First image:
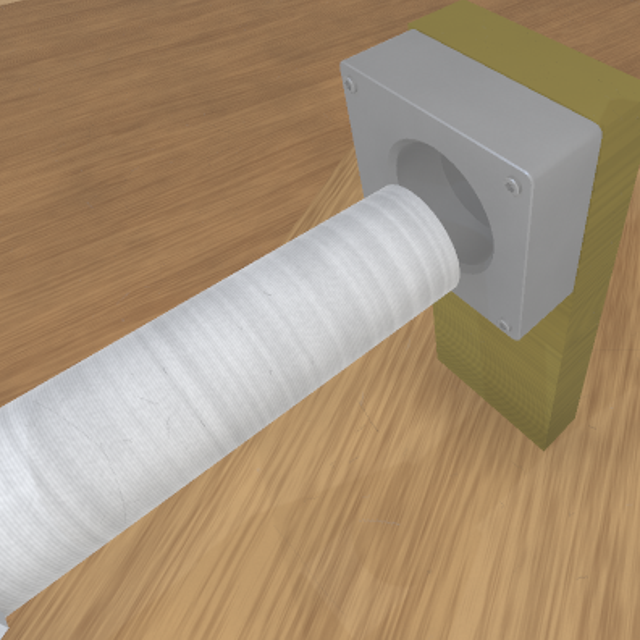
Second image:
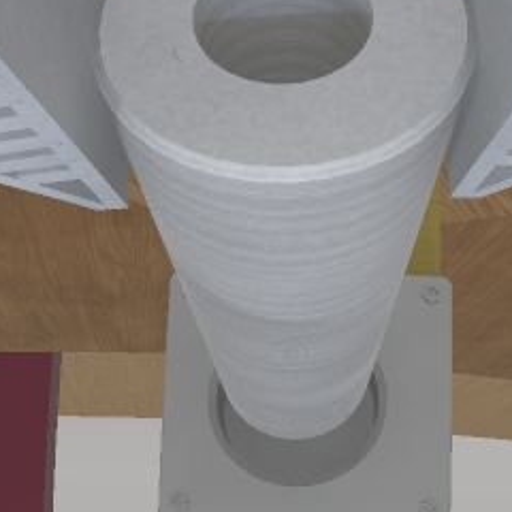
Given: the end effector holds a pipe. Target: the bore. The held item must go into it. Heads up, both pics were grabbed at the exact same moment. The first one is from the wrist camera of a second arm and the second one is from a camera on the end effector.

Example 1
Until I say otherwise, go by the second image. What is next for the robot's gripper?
Shift the pipe 0.006 m toward the bottom of the picture. Then slide it straight in.
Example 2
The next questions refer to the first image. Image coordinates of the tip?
(418, 239)
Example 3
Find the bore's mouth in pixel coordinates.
(437, 209)
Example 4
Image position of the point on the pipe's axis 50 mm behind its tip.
(265, 338)
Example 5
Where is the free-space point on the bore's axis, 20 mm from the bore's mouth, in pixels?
(384, 245)
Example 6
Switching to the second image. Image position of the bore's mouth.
(297, 398)
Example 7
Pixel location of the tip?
(295, 367)
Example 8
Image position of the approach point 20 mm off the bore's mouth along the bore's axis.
(294, 379)
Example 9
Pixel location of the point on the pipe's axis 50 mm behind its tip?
(292, 302)
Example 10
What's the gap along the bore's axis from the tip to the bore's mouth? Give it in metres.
0.009 m
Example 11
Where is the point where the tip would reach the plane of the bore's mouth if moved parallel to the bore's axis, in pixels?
(296, 376)
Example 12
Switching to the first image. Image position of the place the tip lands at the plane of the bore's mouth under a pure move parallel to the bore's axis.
(439, 224)
